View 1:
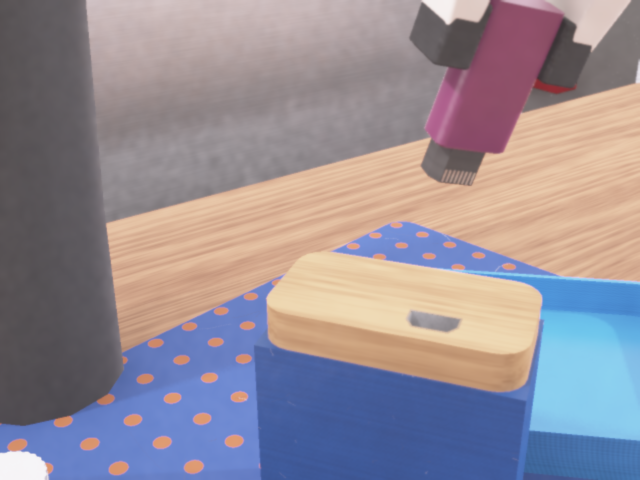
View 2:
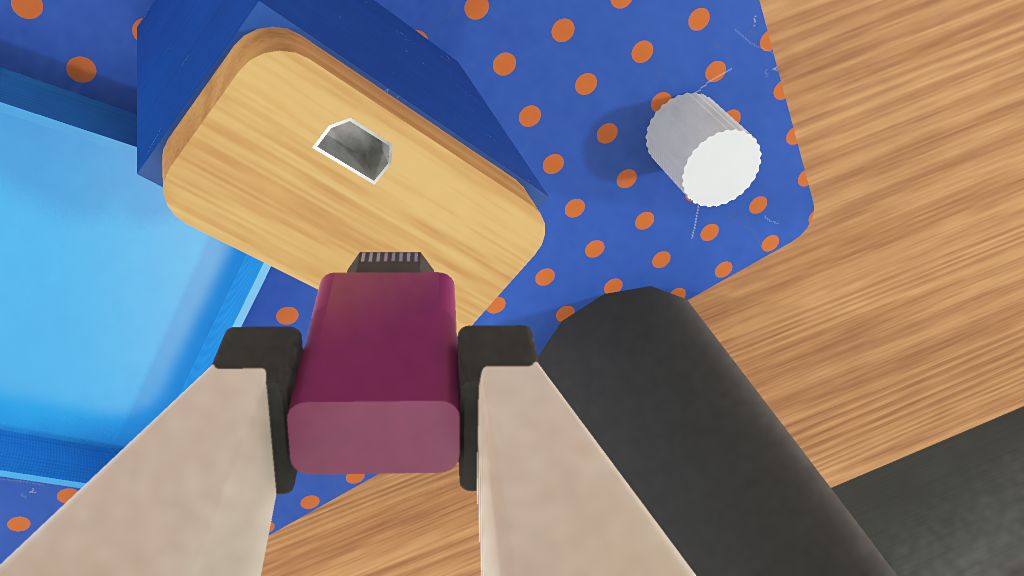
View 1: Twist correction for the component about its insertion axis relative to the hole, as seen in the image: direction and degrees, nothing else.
clockwise 38°

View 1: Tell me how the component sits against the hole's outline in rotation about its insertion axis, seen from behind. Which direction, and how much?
Counterclockwise, 38 degrees

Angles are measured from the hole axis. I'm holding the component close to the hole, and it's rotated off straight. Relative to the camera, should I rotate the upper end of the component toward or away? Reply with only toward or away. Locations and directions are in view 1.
away

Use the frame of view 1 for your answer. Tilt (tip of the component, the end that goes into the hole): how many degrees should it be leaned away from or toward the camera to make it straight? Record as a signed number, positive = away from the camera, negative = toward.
-3°

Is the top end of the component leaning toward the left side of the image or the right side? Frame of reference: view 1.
Right side

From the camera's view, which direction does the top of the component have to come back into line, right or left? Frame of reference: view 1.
Left

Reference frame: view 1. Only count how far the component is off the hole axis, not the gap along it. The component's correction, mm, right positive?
-1.8 mm

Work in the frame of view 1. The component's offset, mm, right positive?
1.8 mm

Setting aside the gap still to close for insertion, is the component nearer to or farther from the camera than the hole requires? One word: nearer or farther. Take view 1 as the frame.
farther

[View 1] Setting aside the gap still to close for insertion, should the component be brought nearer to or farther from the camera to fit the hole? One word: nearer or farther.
nearer

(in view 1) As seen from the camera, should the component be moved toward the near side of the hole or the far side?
near
